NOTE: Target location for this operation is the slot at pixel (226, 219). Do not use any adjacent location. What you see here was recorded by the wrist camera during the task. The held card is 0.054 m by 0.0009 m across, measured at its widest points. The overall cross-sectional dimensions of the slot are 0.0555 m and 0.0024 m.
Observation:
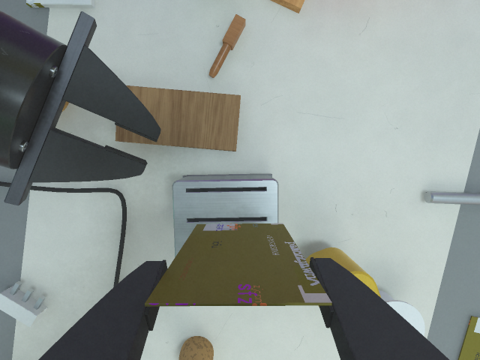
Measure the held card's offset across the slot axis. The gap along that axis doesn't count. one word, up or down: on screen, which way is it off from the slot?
up

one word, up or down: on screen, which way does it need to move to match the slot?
down

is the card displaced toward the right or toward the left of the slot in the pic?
toward the right
